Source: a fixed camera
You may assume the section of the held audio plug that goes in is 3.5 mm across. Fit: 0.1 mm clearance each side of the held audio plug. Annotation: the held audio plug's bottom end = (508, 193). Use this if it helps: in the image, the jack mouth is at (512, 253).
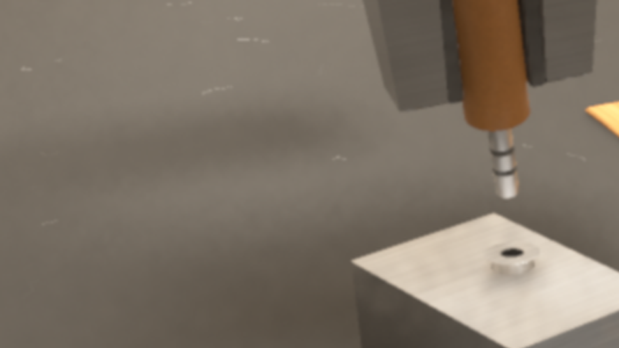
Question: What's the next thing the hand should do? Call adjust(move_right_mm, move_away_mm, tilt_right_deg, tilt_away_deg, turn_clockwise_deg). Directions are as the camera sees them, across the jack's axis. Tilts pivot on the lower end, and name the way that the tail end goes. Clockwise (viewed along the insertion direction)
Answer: adjust(0.0, 2.7, 3, 11, 0)
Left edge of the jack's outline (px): (500, 253)
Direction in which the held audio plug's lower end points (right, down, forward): [0.03, 0.77, 0.64]
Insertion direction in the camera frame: [0.01, 0.88, 0.47]
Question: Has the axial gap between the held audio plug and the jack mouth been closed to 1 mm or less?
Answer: No
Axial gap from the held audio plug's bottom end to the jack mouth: 11.0 mm
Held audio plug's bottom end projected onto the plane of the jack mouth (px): (512, 260)
